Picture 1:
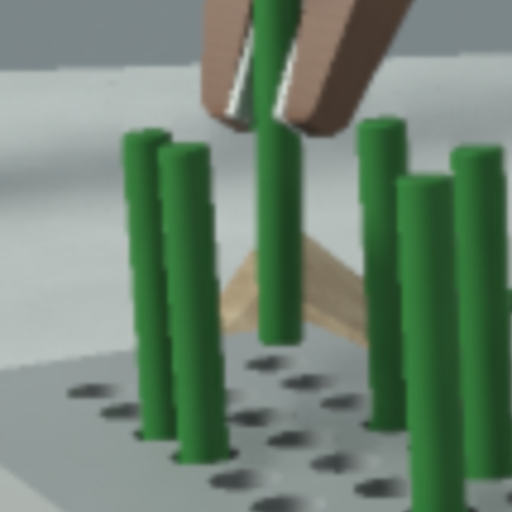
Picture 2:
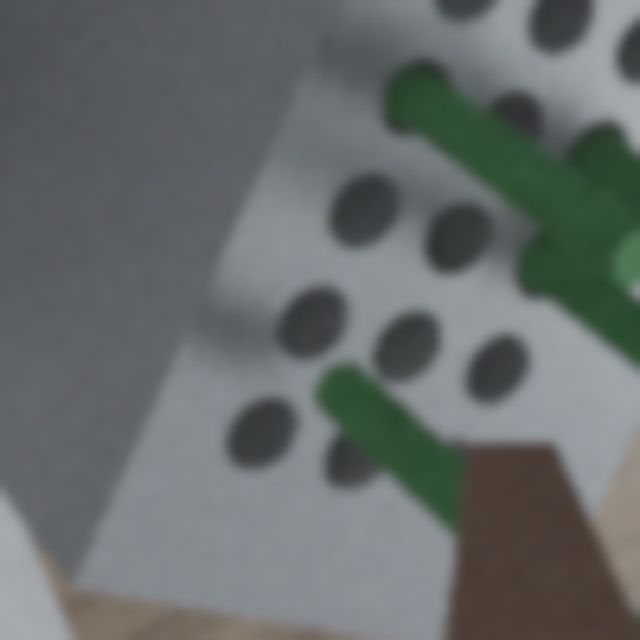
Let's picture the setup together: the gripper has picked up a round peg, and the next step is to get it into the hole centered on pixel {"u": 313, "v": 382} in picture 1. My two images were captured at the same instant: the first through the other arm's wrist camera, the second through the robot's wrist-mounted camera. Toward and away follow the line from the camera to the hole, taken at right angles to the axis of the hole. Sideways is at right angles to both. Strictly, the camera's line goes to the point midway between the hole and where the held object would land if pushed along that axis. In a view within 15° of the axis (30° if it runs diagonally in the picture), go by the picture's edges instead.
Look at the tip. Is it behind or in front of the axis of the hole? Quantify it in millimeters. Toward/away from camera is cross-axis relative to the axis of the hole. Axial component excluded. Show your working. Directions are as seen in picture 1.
Picture 1: tip at (281, 342), hole at (313, 382)
Picture 2: tip at (339, 386), hole at (313, 323)
Let g be the gap along the axis, d the offset away from picture 1's camera, and s the offset to the right in picture 1
s ≈ -3.0 mm
In picture 1 it looks 4.2 mm out along the axis: 0.97 g + 0.24 d = 4.2
In picture 2 it looks 2.2 mm across the axis (down is positive): 1.0 d = 2.2
Solving: g = 3.8 mm, d = 2.2 mm
Answer: 2.2 mm behind

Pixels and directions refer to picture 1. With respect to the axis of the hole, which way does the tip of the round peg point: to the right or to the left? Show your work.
Tip at (281, 342)
30 mm back along its center line: (277, 45)
If it were straight, that would be at (263, 45)
The difference has a component of 13.9 px to the right
At about 10.29 px/mm, that's 13.9 / 10.29 = 1.4 mm
Its tail end leans asin(1.4 / 30) = 3° that way, so its tip points to the left
Answer: left

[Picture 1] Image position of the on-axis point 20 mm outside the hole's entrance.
(302, 186)

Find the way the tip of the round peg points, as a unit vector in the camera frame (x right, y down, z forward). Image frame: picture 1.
[0.02, 0.97, 0.26]

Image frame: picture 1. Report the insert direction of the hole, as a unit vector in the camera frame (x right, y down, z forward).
[0.07, 0.97, 0.25]

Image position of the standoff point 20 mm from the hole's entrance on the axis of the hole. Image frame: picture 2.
(449, 448)

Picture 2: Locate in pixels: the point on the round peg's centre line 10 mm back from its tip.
(403, 446)

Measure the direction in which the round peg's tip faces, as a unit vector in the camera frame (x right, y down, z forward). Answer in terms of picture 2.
[-0.44, -0.28, 0.85]

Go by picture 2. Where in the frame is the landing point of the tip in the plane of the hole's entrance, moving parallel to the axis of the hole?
(315, 364)

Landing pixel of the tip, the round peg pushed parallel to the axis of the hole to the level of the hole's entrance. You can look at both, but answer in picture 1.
(283, 378)

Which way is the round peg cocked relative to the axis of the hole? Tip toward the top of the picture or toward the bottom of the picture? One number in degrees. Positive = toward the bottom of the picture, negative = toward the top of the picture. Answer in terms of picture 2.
1
